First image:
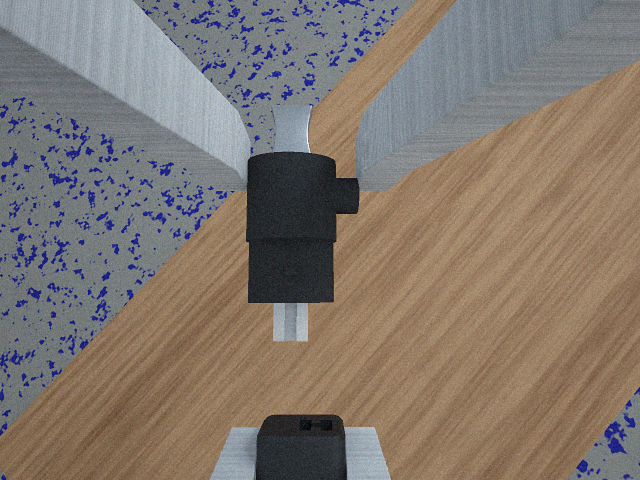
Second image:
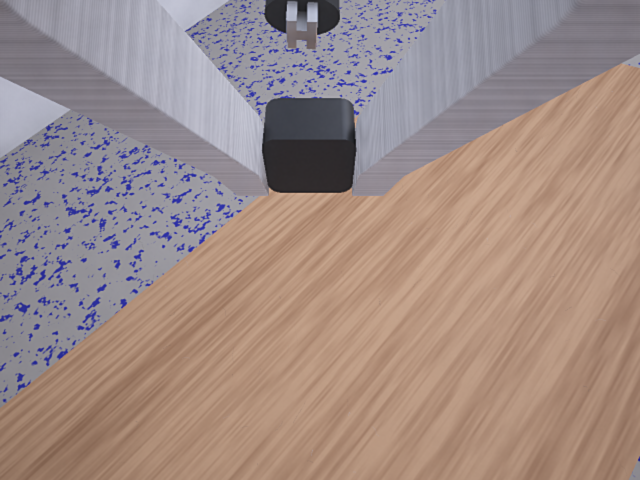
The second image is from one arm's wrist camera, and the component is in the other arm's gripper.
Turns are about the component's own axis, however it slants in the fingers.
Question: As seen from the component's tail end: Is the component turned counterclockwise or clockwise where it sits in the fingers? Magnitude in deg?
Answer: counterclockwise, 2 deg

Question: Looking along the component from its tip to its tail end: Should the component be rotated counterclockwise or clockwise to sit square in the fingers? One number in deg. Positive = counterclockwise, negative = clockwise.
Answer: 2

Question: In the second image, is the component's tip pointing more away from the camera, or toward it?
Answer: toward
